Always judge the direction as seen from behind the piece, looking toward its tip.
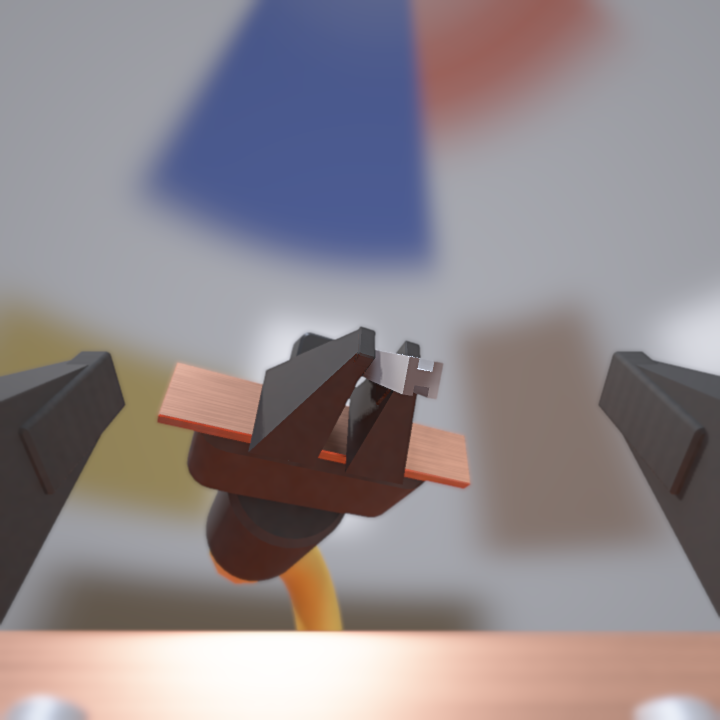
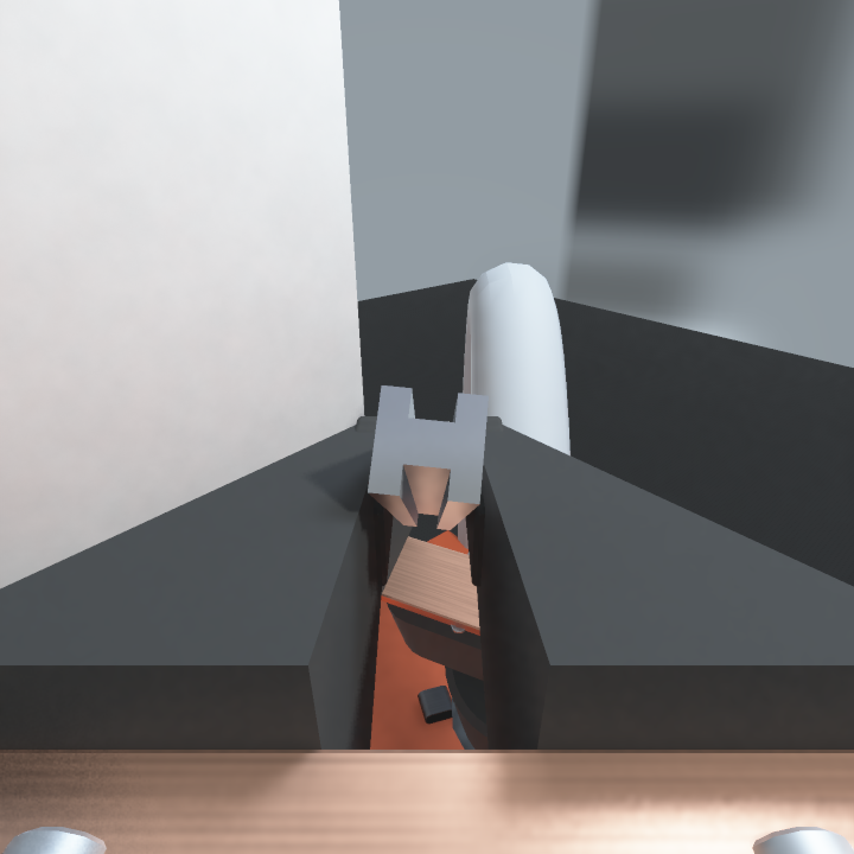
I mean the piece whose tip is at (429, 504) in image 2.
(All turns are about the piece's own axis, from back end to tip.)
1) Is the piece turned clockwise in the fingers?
Yes
